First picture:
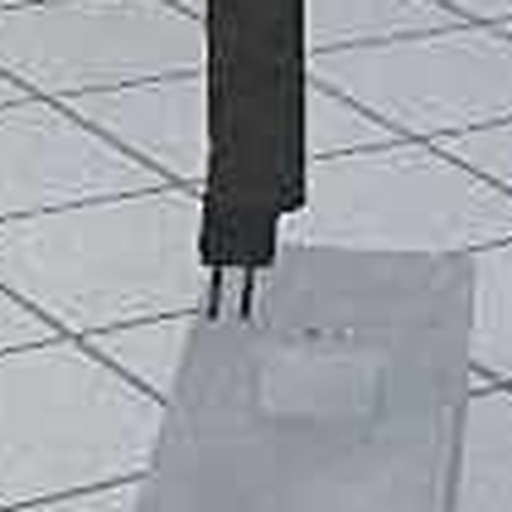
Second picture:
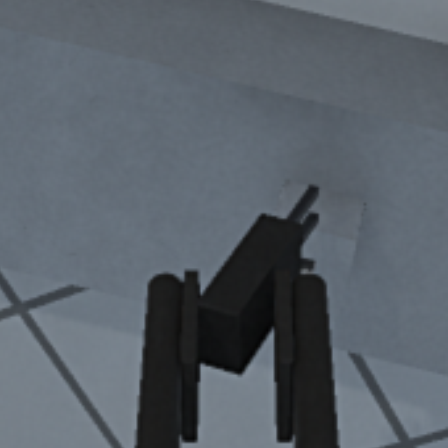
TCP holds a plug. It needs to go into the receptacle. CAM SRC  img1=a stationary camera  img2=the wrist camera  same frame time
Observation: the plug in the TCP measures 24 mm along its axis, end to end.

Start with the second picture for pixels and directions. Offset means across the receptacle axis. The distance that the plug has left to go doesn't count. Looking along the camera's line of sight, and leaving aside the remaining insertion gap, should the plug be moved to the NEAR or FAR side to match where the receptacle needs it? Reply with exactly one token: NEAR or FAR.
FAR
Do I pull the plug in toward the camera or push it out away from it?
Push it out away from the camera, 11 mm.
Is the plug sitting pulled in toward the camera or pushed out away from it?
Pulled in toward the camera, 11 mm.
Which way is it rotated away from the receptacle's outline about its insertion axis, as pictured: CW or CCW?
CCW
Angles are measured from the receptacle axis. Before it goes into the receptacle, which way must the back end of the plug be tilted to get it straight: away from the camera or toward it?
The back end must be tilted 6° toward the camera.
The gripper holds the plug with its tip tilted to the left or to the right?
The tip is tilted to the right.
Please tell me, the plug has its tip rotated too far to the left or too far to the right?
Too far to the right.
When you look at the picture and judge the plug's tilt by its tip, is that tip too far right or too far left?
The tip is too far right.
